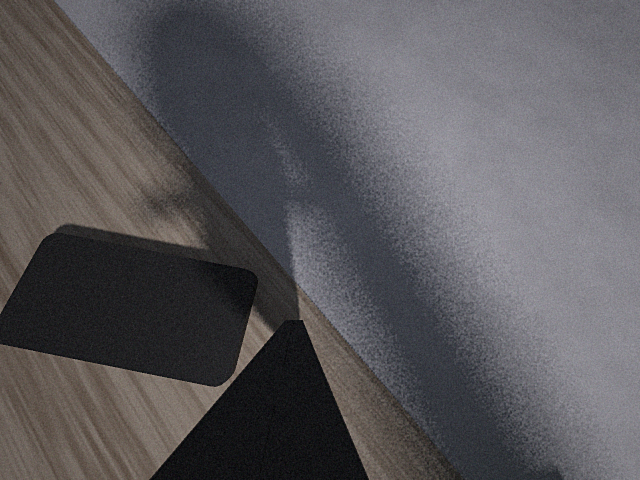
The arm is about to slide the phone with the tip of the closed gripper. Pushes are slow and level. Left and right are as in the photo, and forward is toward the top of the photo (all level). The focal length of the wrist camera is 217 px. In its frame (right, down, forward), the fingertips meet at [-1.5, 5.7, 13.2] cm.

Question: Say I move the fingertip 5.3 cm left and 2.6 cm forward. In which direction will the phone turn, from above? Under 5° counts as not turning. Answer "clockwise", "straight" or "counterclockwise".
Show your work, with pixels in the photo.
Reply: The push goes from [294, 333] to [211, 289].
In the photo, it goes mostly left.
The center of mass is at [135, 303].
The push's line passes above the center of mass.
Pushing left, above the center of mass, turns it counterclockwise.
Answer: counterclockwise
